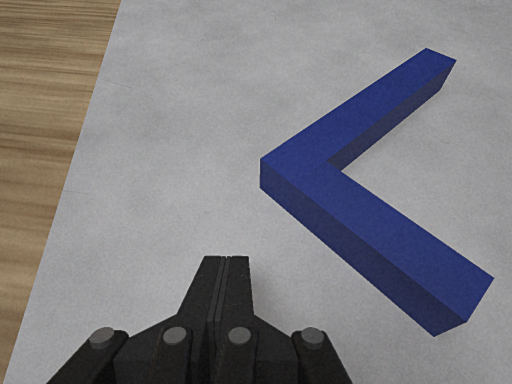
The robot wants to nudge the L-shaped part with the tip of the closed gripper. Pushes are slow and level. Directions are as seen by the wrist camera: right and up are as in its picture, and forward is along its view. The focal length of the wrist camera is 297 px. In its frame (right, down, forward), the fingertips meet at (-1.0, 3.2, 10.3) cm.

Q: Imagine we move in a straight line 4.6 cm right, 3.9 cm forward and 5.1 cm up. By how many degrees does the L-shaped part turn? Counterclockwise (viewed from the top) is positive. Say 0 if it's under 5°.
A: -9
